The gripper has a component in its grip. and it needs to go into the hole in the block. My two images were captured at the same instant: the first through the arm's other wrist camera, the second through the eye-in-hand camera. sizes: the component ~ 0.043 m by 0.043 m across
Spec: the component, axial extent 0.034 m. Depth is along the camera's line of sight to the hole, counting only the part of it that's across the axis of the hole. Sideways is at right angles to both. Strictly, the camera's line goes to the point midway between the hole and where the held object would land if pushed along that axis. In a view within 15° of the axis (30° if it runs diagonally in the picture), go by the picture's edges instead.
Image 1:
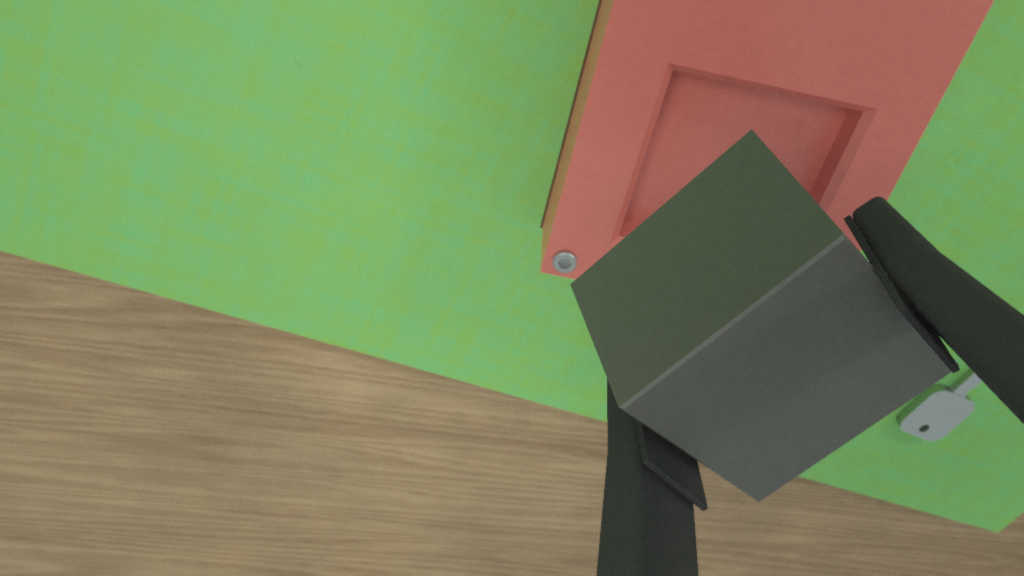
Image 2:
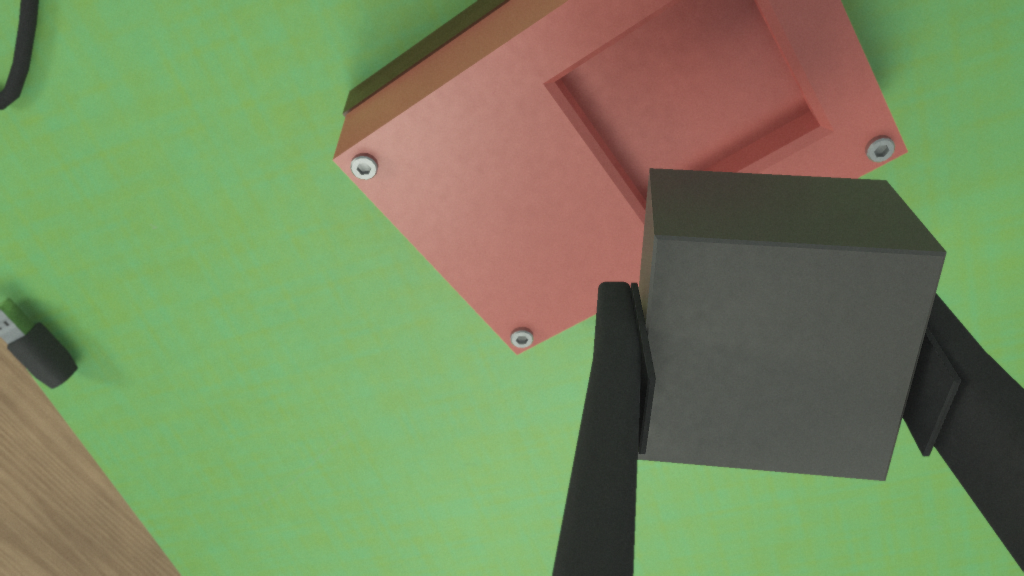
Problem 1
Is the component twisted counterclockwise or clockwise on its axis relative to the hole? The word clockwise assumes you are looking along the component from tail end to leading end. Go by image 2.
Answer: clockwise
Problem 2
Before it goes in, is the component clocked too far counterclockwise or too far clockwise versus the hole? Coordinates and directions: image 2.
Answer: clockwise
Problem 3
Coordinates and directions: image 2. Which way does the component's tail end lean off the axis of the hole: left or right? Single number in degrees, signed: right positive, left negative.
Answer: -2
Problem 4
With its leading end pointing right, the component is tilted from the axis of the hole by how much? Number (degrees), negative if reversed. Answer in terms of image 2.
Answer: 2
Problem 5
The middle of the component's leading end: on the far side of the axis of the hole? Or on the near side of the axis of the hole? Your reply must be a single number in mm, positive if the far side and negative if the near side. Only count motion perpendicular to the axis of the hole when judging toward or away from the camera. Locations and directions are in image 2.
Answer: 13
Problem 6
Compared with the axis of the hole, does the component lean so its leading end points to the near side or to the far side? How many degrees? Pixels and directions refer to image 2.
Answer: far side, 14 degrees
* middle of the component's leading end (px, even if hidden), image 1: x=719, y=267
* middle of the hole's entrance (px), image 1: x=735, y=181
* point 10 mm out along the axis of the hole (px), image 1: x=742, y=201
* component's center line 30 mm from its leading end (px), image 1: x=786, y=372
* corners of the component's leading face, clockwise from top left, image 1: x=573, y=282, x=749, y=131, x=858, y=254, x=695, y=377
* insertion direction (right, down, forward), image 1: [0.06, -0.58, 0.81]
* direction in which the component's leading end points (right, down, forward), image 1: [-0.18, -0.61, 0.77]
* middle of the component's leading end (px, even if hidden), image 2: x=749, y=276
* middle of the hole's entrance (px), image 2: x=691, y=108
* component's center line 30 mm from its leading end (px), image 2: x=773, y=354
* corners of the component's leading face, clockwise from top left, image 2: x=651, y=169, x=882, y=181, x=839, y=375, x=634, y=359
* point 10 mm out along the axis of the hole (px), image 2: x=700, y=128
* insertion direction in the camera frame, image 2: [-0.02, -0.62, 0.79]
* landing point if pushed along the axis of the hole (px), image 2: x=701, y=155
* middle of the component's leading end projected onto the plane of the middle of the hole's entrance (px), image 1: x=691, y=156
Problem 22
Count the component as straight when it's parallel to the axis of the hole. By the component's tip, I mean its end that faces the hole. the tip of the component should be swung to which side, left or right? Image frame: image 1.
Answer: right
